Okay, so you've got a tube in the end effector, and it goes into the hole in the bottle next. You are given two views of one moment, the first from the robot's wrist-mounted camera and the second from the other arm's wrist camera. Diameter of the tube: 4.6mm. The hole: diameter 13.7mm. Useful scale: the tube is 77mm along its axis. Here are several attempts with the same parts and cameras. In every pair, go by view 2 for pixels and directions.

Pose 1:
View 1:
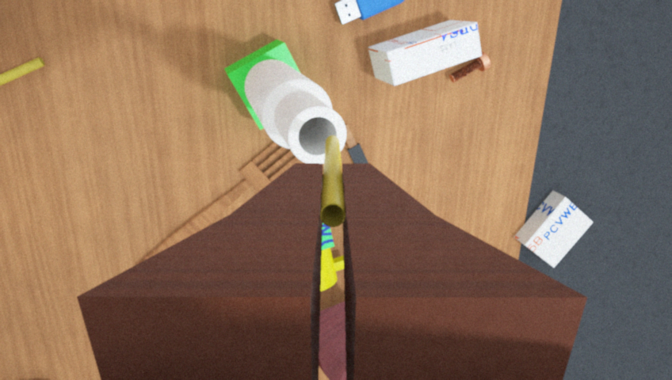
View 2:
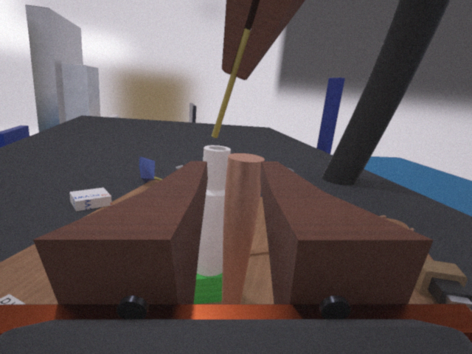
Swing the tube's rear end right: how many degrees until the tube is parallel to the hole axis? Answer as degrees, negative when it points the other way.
-13

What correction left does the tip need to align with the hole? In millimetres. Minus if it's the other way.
-3

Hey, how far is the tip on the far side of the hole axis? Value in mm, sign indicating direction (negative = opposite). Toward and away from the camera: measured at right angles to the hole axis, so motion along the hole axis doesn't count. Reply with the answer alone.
1

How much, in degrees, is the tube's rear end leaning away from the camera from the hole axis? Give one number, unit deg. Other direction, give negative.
-10

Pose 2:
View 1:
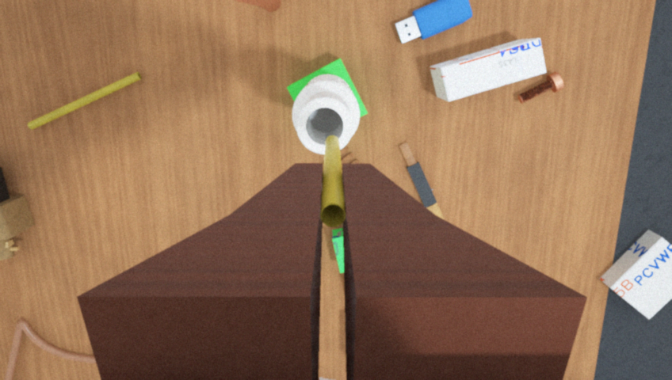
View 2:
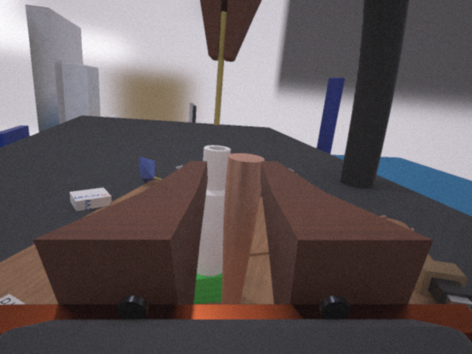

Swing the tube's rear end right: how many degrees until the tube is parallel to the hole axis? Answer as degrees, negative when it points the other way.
0

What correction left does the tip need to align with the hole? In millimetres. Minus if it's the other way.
-2

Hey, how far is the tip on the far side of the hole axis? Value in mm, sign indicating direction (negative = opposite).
3

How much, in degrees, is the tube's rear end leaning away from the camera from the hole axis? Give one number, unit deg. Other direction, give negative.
0

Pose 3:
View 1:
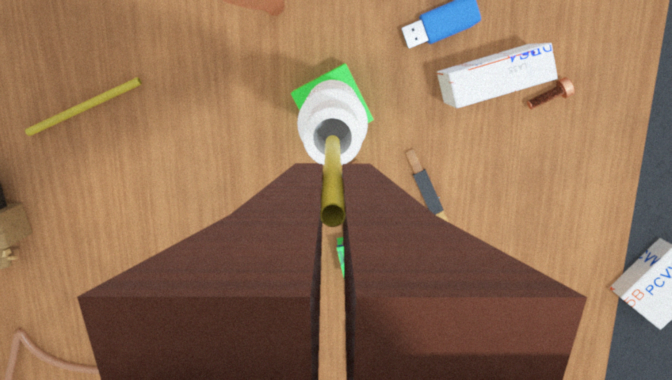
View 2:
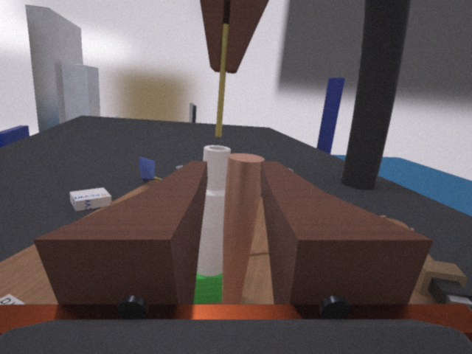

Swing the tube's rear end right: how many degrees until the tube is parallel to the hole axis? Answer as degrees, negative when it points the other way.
0

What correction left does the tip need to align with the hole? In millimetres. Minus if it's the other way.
0

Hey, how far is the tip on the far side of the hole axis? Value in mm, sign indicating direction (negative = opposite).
0

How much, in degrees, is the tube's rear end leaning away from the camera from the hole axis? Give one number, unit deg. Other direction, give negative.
0

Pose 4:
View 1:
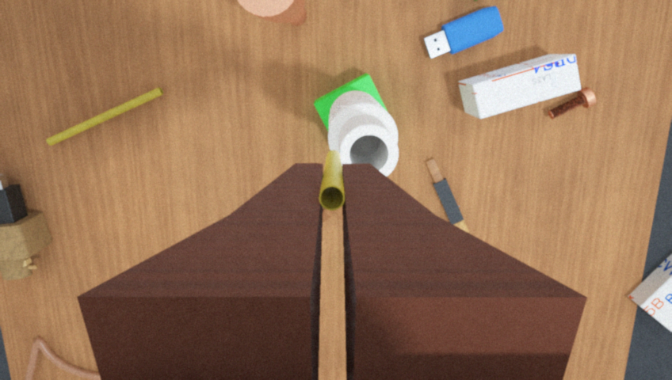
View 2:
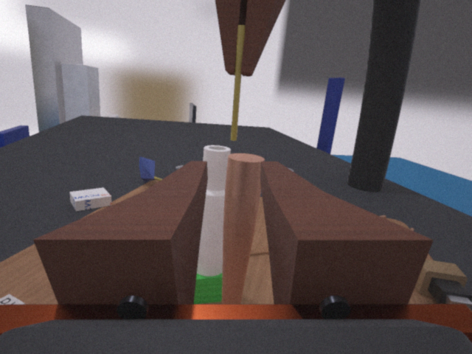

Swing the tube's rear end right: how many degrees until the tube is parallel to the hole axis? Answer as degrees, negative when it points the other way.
1

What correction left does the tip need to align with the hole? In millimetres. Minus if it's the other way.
12

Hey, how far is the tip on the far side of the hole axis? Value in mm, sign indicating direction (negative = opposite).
-4

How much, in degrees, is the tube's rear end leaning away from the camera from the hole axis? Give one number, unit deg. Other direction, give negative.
-6

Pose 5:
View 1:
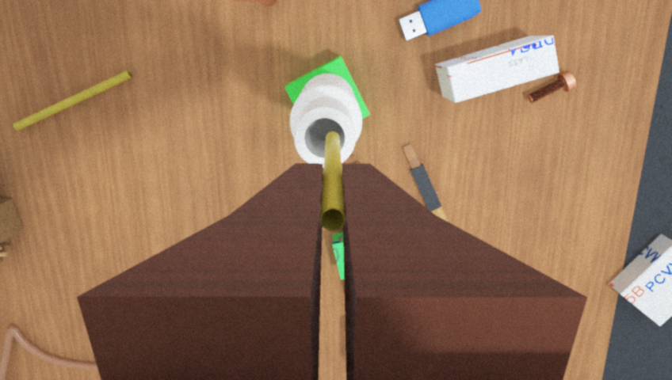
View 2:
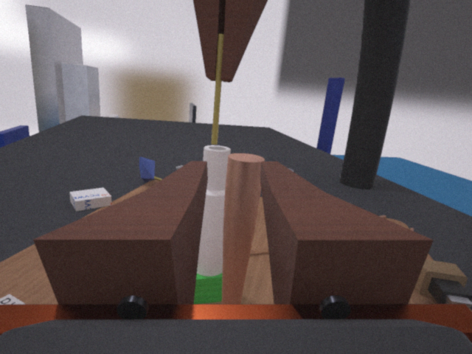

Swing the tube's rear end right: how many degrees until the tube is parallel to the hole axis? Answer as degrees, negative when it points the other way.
0

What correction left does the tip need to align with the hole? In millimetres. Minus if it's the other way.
-3

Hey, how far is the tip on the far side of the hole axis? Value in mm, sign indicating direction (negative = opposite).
0

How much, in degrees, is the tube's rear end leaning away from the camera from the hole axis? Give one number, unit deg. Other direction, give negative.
0
